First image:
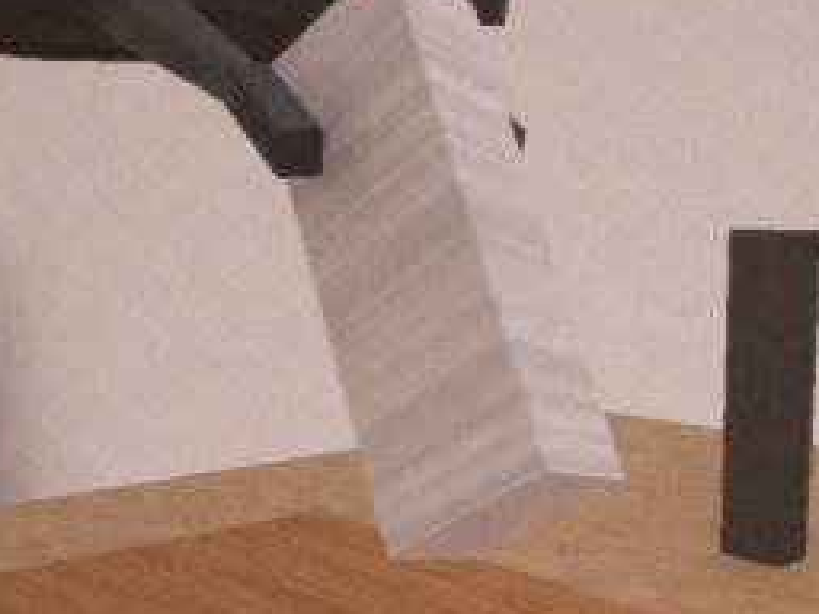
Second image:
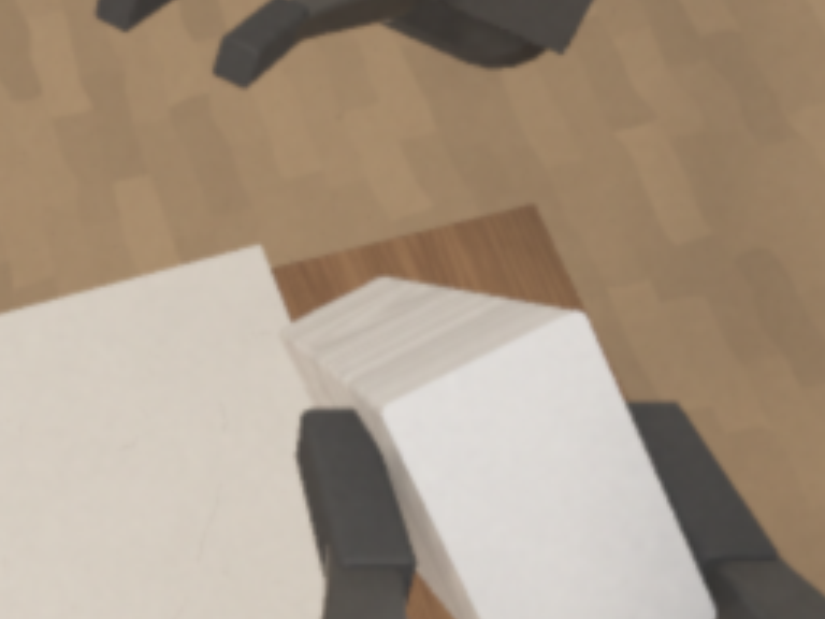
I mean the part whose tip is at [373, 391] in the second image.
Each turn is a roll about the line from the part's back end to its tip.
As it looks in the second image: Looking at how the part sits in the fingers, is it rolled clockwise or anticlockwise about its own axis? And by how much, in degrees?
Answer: Anticlockwise, 27 deg
